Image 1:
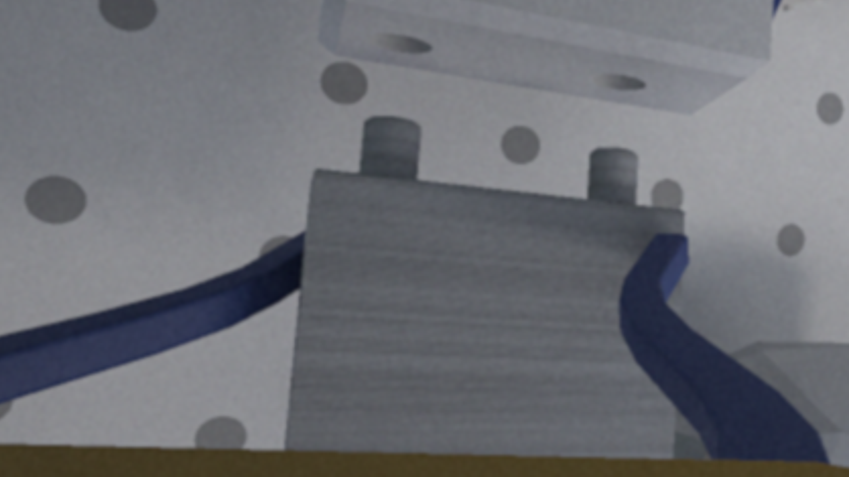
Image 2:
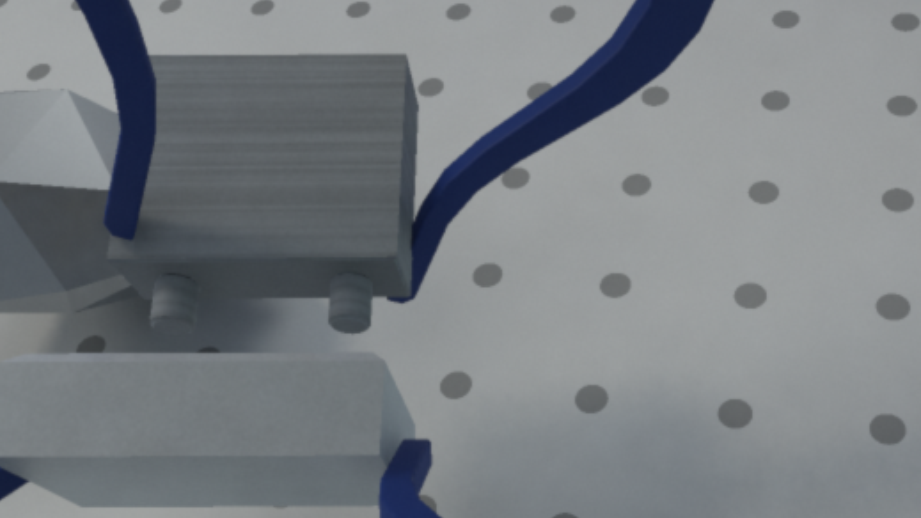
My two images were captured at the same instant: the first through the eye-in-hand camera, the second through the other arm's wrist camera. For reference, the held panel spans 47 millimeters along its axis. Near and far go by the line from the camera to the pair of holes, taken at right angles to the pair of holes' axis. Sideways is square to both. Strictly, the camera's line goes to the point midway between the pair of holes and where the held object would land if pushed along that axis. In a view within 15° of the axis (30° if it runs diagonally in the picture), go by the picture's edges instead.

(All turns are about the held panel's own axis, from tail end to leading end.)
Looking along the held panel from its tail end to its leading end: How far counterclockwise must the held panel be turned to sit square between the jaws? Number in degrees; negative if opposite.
30
